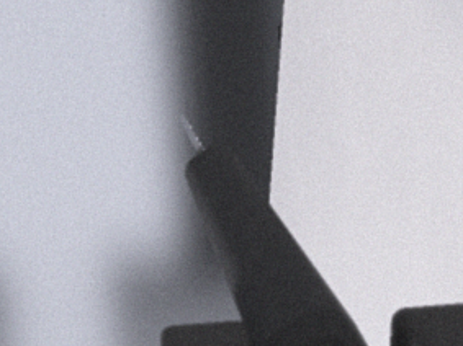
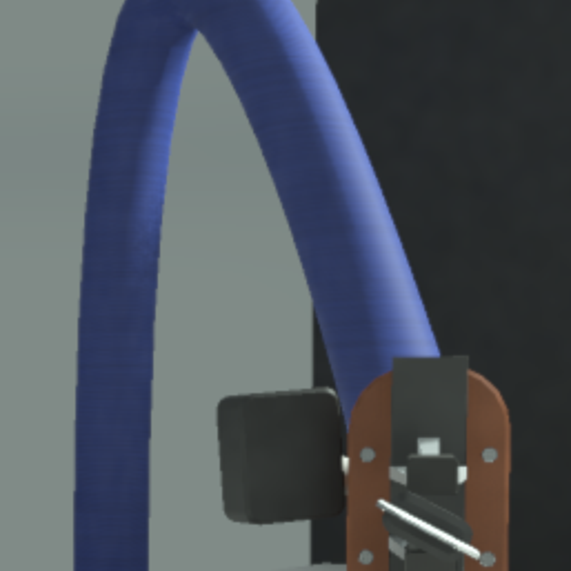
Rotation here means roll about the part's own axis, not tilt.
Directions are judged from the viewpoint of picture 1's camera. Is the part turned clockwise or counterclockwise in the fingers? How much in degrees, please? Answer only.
Counterclockwise, 28°
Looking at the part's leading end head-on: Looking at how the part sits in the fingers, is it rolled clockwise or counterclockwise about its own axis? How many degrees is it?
Clockwise, 28°
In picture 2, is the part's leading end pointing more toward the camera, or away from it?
Toward
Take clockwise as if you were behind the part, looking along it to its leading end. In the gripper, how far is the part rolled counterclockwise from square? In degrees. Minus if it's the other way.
28
